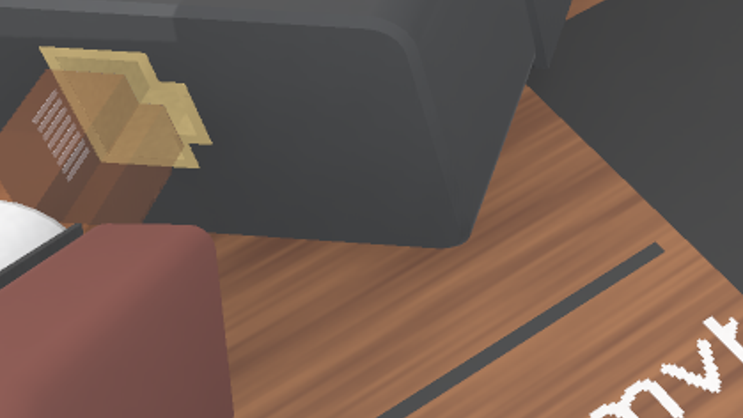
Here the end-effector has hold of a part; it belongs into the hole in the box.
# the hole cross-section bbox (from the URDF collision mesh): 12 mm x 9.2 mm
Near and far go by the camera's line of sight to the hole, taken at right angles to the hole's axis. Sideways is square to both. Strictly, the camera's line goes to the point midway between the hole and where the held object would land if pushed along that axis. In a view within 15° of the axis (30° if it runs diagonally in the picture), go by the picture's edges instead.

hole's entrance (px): [122, 109]
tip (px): [112, 119]
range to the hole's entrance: 14.0 cm
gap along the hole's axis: 0.20 cm
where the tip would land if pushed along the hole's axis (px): [123, 102]
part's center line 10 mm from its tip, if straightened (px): [55, 209]
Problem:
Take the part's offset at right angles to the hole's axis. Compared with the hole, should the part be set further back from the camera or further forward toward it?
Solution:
Further back
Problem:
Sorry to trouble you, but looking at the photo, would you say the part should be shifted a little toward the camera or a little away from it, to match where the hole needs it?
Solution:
away
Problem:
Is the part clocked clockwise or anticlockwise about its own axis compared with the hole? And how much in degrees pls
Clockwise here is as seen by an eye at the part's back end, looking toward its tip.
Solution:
0 deg
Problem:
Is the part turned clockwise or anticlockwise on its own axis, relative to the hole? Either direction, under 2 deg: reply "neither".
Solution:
neither
